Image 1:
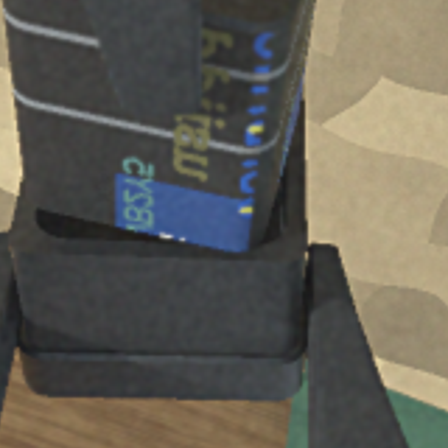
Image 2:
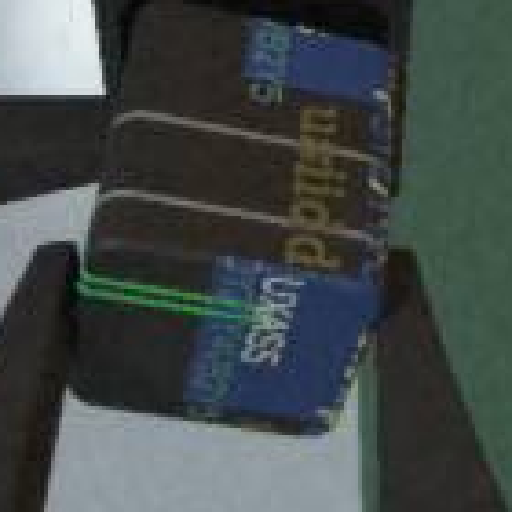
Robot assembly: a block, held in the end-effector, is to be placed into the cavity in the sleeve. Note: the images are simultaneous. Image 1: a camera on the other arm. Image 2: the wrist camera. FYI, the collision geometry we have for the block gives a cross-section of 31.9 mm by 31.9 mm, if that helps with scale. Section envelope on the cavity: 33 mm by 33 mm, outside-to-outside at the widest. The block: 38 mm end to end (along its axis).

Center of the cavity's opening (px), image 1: [168, 154]
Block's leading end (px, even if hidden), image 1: [169, 148]
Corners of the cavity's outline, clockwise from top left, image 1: [63, 72], [286, 84], [287, 246], [30, 237]
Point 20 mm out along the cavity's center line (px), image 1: [165, 39]
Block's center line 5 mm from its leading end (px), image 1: [170, 123]
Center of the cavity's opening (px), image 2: [256, 98]
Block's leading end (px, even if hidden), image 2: [252, 108]
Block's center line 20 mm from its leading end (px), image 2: [235, 227]
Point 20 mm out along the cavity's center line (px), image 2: [249, 212]
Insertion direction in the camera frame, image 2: [-0.06, -0.73, 0.68]
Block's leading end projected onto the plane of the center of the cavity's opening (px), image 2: [252, 99]
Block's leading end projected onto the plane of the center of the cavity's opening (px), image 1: [169, 157]
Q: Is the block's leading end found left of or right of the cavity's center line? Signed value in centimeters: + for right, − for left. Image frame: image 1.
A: 0.0
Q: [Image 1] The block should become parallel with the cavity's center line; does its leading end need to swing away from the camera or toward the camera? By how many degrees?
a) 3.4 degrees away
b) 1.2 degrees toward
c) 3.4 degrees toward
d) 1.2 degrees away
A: c
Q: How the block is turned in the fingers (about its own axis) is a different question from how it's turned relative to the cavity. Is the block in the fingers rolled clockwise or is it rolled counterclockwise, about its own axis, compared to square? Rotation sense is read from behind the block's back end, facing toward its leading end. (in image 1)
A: Clockwise
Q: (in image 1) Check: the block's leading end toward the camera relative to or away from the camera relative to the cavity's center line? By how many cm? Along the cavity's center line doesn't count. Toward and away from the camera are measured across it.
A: Toward, 0.1 cm
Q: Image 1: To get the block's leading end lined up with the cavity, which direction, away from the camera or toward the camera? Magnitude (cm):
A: Away, 0.1 cm
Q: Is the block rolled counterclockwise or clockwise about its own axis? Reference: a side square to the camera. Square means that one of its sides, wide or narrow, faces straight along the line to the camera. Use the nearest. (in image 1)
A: Clockwise
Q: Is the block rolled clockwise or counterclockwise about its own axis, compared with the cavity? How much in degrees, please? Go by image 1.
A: Clockwise, 11.2 degrees
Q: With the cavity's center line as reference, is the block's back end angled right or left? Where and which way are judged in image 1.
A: Right
